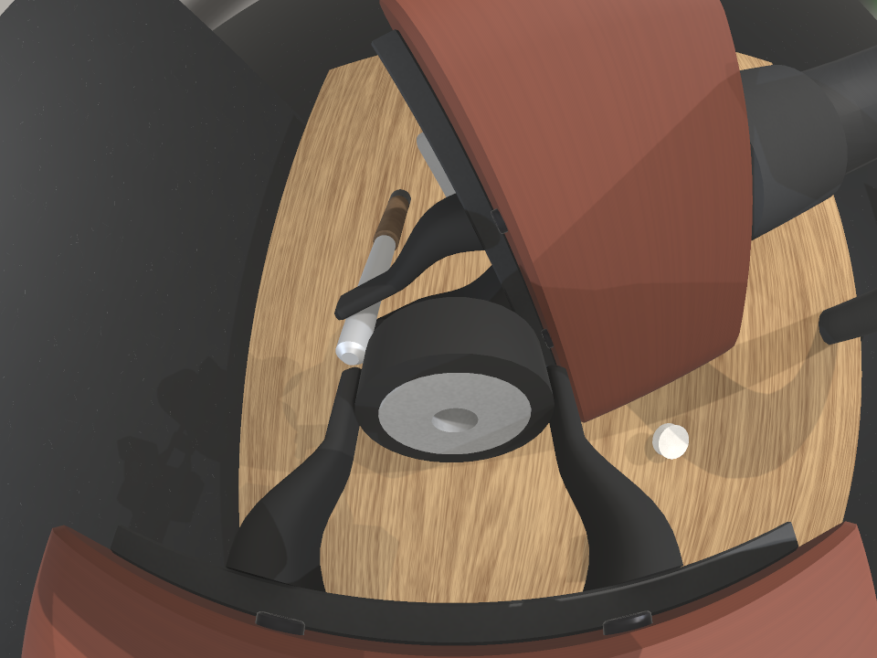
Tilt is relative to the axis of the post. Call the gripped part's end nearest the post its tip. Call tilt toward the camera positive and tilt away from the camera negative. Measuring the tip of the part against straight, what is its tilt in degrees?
+2°
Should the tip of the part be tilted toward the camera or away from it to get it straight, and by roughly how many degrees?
Away from the camera, 2°
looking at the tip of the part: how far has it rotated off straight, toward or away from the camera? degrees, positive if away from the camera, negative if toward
-2°
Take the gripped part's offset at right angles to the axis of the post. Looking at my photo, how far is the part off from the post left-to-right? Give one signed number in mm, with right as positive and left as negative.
+24 mm
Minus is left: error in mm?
24 mm
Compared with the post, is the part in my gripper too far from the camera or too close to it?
It's too close to the camera.
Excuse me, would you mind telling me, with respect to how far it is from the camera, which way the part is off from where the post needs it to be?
Too near the camera
